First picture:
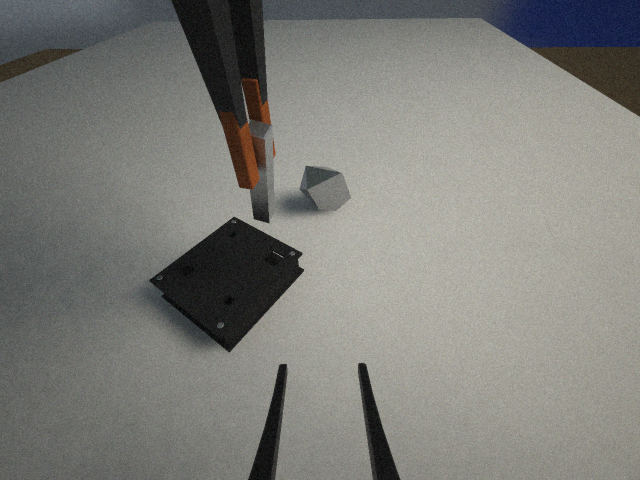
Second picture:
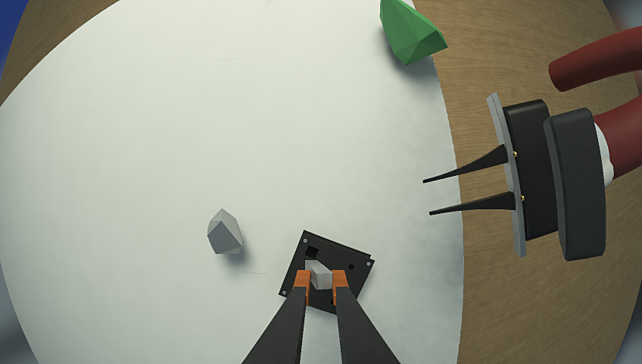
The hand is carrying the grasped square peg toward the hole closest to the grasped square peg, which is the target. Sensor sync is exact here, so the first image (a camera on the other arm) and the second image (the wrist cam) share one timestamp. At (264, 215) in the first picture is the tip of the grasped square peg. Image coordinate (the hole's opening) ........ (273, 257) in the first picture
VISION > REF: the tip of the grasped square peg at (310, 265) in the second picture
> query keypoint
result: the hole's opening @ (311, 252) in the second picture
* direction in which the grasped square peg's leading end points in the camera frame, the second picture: [-0.17, 0.18, 0.97]

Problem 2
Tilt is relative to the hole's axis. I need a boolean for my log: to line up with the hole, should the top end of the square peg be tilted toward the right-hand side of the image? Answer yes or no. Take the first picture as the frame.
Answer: no
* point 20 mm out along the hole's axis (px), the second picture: (310, 258)
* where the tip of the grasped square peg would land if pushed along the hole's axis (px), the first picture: (273, 258)
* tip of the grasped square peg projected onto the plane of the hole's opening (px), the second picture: (312, 252)

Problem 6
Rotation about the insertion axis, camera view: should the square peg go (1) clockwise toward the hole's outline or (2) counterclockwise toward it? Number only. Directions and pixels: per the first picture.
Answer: 1

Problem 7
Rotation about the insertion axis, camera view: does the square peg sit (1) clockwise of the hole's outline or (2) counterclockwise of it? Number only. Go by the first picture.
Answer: 2

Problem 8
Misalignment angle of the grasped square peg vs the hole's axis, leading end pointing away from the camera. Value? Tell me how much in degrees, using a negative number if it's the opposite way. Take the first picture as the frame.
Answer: 14
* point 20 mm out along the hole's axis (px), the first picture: (269, 239)
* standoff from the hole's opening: 43.6 mm
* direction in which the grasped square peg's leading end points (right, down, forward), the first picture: [-0.12, 0.52, 0.85]

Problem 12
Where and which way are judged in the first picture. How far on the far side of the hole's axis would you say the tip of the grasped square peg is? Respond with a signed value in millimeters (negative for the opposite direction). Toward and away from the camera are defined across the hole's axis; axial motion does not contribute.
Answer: -1.1
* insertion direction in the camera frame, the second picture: [0.00, 0.00, 1.00]

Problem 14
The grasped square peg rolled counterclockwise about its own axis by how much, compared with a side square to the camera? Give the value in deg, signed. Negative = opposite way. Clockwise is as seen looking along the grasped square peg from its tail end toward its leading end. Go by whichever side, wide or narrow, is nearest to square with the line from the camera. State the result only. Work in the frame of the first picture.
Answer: -23
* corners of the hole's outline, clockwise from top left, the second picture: (308, 245), (319, 249), (314, 259), (304, 255)
